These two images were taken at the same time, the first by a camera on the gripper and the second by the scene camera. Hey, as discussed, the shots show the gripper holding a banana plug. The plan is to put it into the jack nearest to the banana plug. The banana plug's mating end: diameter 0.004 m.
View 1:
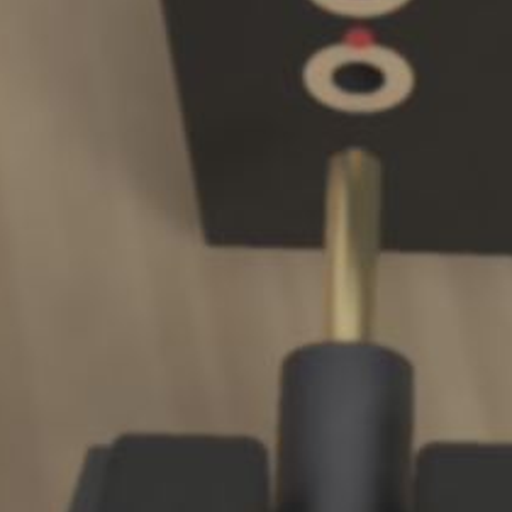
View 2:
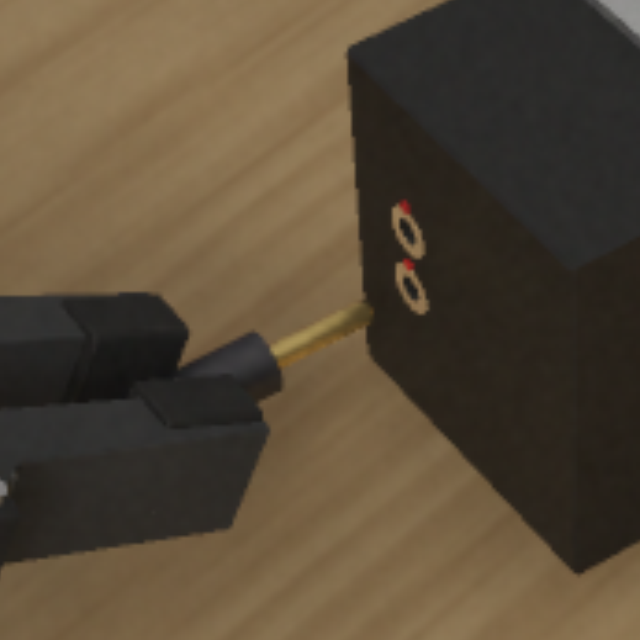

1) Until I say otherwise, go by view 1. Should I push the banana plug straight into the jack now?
Yes. It's lined up and straight, so guide it straight in.
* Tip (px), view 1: (355, 160)
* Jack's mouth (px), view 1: (358, 78)
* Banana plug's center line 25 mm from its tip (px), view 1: (344, 460)
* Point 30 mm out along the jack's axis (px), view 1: (346, 427)
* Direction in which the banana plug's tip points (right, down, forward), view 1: [0.01, -0.94, 0.35]
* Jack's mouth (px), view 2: (411, 288)
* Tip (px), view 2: (368, 309)
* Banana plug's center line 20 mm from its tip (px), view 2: (253, 367)
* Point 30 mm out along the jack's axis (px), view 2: (239, 374)
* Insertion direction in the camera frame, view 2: [0.83, -0.42, 0.35]
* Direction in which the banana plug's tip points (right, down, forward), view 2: [0.83, -0.42, 0.35]
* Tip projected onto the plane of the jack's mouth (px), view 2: (410, 288)
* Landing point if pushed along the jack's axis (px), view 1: (357, 78)
